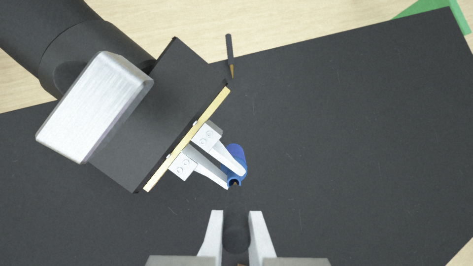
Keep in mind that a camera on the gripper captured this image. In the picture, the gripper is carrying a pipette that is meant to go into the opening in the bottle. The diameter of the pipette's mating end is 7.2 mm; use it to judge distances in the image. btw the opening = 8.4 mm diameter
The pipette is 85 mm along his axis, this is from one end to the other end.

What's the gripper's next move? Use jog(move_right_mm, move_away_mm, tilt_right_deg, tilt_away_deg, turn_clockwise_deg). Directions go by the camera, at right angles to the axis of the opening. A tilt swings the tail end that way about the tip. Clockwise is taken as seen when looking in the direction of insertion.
jog(-1.0, 1.6, 0, 6, 0)

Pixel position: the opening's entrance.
[233, 183]

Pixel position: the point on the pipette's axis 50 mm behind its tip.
[235, 206]

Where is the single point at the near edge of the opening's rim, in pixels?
[233, 178]

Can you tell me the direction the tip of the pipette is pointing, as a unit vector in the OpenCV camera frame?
[-0.01, -0.02, 1.00]

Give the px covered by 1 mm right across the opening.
1.3

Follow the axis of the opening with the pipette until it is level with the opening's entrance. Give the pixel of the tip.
[235, 181]
